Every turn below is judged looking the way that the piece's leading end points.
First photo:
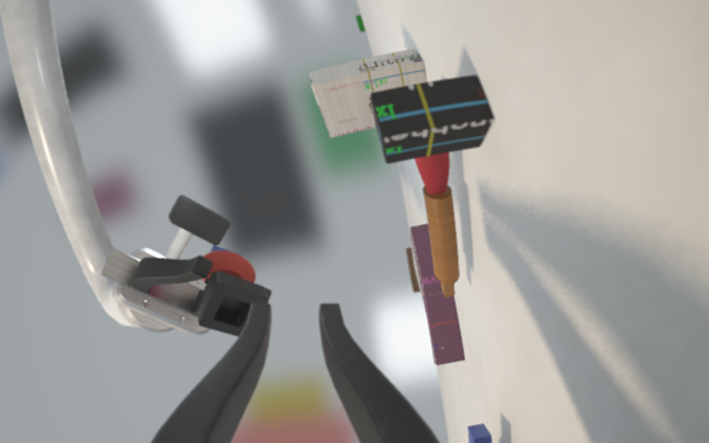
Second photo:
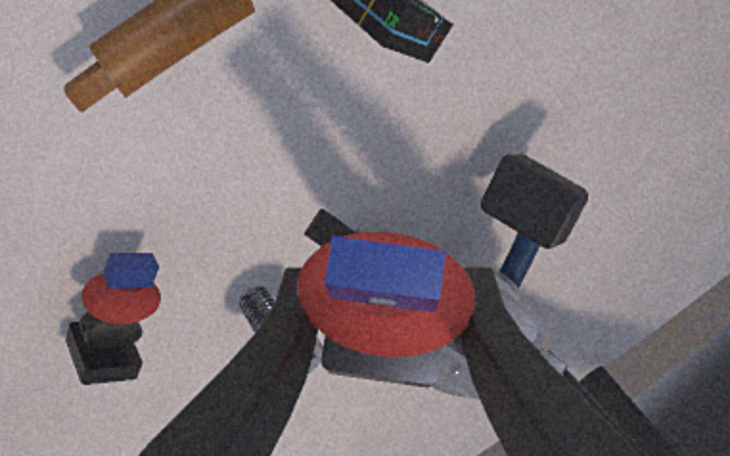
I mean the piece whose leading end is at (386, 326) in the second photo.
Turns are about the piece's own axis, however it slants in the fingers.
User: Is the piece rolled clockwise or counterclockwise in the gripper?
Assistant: Clockwise

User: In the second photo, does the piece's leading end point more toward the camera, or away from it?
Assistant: Away

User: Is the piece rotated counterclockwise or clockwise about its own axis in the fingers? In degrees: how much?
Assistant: 8.0° clockwise
